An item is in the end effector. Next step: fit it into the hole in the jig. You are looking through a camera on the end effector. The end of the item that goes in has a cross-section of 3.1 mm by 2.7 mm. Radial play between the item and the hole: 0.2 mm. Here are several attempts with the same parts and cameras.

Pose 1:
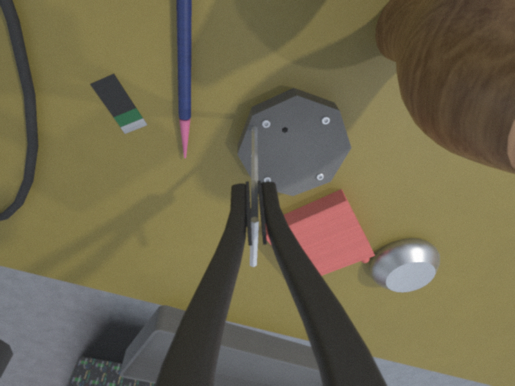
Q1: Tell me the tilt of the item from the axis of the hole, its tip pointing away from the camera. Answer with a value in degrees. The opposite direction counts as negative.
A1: -2

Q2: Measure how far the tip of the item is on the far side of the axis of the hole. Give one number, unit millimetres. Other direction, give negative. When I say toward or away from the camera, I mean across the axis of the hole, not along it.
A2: -4.3

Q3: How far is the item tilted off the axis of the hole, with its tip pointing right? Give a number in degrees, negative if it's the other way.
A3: 3

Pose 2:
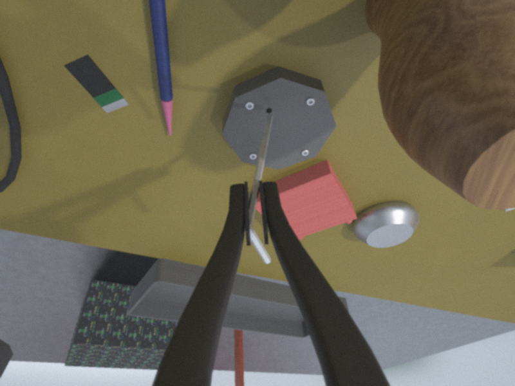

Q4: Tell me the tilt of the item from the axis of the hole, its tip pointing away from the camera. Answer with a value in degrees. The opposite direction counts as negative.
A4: 2

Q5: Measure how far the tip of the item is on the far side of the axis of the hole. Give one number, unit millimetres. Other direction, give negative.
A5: -1.3

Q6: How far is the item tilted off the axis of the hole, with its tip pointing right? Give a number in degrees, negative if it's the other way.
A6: 12

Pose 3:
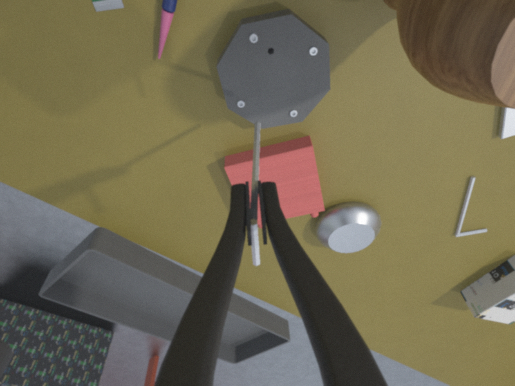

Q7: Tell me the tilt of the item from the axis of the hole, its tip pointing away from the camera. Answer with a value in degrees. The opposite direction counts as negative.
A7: -1

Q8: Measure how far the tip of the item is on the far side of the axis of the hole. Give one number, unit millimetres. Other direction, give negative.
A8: 26.3

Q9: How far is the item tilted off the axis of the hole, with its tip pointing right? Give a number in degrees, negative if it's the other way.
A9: 3

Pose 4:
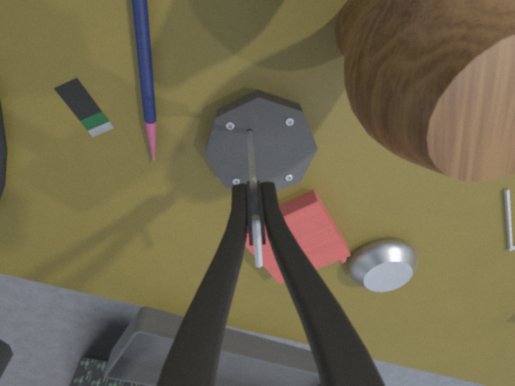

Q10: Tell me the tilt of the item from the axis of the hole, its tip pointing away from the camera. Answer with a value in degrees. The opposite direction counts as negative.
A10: 0

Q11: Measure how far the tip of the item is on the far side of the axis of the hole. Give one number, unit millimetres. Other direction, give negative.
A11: 0.0

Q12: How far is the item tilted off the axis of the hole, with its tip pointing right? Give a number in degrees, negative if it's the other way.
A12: 0

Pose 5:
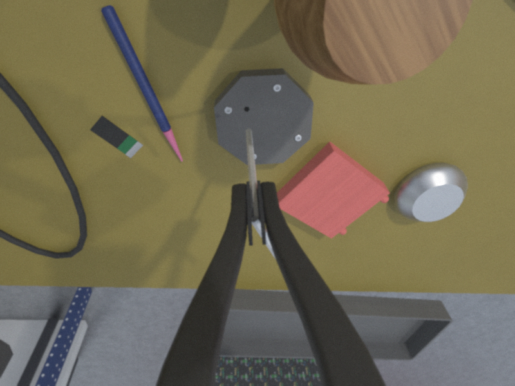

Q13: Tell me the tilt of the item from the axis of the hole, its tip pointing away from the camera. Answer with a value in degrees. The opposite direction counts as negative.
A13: 0

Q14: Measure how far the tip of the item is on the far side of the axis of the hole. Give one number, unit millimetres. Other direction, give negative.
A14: 0.0

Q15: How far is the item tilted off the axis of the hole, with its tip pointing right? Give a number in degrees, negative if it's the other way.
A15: 0

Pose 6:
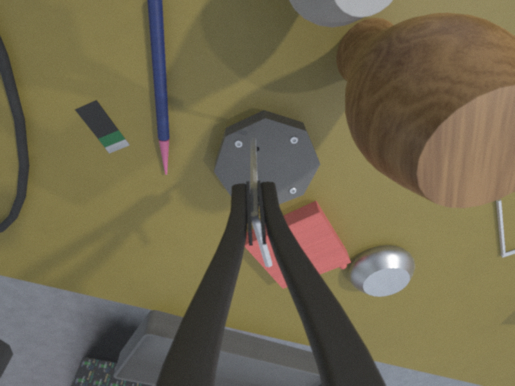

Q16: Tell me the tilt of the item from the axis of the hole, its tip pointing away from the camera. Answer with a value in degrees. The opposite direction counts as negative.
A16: 5

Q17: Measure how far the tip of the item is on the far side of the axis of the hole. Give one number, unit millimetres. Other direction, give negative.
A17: -9.2

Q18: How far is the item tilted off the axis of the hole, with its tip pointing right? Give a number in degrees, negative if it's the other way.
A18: 1

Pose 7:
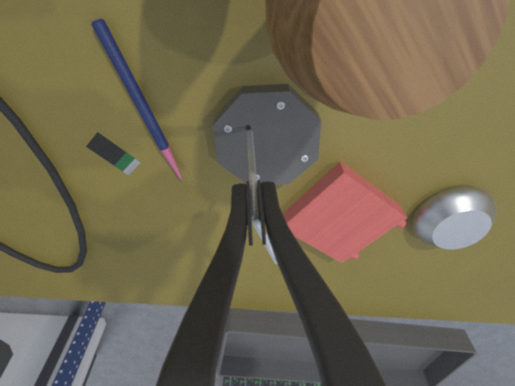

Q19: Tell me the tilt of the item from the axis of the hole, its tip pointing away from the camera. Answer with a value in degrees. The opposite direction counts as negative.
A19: 1

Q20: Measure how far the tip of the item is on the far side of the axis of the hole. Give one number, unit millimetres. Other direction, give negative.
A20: -0.5

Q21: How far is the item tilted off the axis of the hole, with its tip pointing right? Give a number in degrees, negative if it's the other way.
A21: -3

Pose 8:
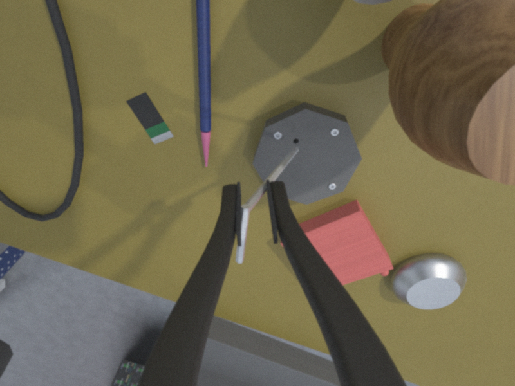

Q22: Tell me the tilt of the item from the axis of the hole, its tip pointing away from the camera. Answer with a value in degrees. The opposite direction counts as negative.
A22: 9

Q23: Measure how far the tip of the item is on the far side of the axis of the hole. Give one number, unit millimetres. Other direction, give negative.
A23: -1.0

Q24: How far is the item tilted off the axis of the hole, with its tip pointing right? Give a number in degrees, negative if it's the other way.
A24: 16
